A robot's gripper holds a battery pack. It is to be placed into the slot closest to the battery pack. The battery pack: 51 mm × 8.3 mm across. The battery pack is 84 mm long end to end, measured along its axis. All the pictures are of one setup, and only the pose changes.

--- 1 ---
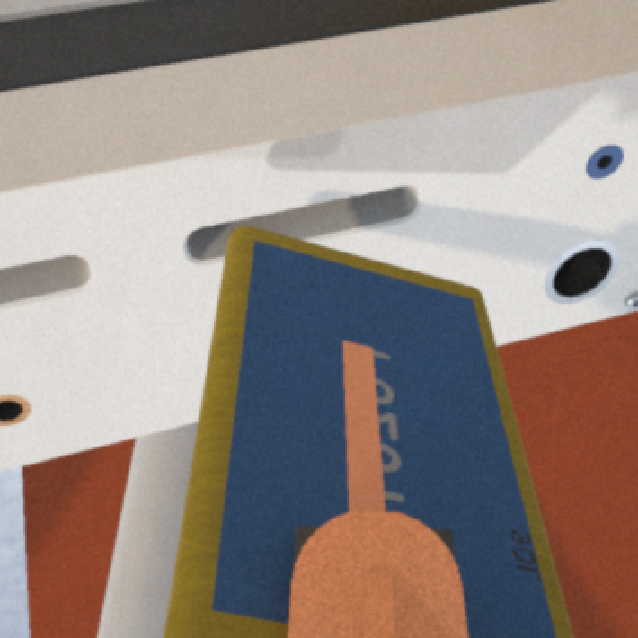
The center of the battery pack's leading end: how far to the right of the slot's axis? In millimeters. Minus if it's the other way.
+5.6
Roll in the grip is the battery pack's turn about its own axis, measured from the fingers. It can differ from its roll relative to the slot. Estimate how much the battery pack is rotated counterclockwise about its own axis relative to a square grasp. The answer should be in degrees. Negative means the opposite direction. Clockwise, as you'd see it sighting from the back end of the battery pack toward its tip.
-17

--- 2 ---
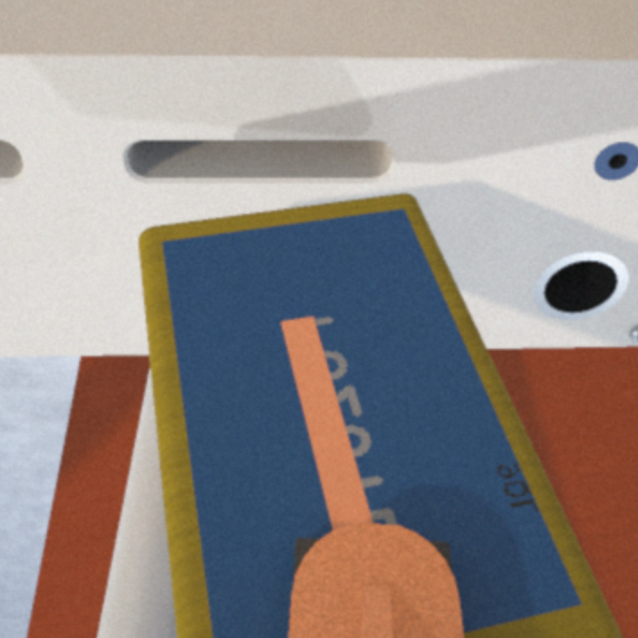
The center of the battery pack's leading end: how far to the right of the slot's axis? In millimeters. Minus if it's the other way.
+4.0
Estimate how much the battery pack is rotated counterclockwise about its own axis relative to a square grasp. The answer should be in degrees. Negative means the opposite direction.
+1

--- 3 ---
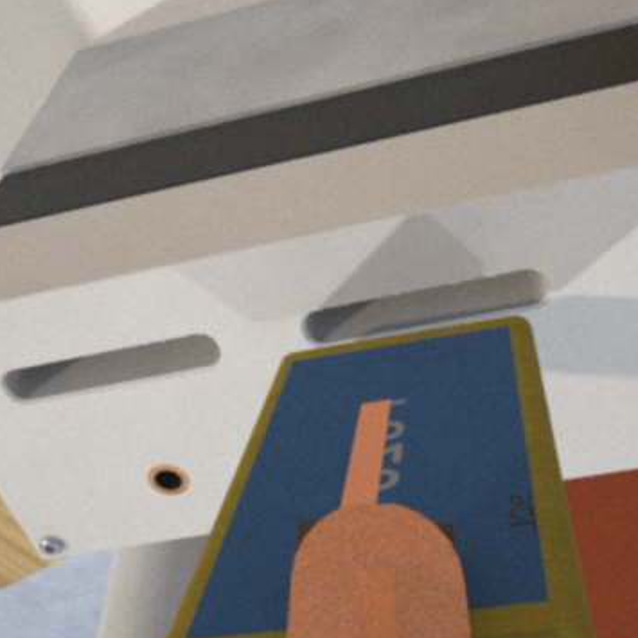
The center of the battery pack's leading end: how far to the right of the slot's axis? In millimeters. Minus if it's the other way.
-4.1
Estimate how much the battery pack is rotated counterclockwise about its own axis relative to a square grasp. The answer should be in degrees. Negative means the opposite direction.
+19

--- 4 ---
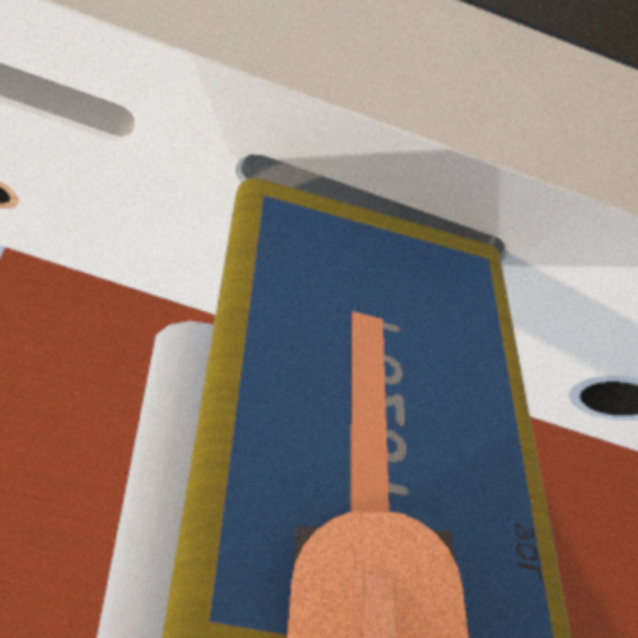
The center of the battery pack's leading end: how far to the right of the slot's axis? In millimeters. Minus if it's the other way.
+0.1
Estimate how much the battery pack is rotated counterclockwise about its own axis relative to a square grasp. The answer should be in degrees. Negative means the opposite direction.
-18
